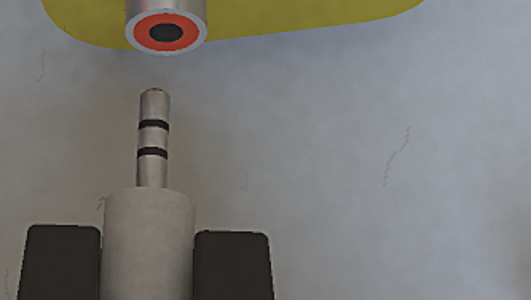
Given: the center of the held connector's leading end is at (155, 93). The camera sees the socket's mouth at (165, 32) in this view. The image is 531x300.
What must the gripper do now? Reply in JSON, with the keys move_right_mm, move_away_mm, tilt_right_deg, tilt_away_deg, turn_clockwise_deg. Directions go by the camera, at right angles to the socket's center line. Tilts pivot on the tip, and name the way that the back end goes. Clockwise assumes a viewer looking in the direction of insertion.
{"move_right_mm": 1.3, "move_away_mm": -6.6, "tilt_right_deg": 2, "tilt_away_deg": -4, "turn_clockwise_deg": 0}
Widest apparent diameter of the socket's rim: 34 px
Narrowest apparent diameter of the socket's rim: 20 px
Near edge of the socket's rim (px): (165, 22)
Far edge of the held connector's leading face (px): (155, 97)
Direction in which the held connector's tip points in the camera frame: [0.06, -0.81, 0.58]
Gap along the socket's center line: 4.0 mm
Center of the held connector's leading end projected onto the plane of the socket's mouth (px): (155, 64)
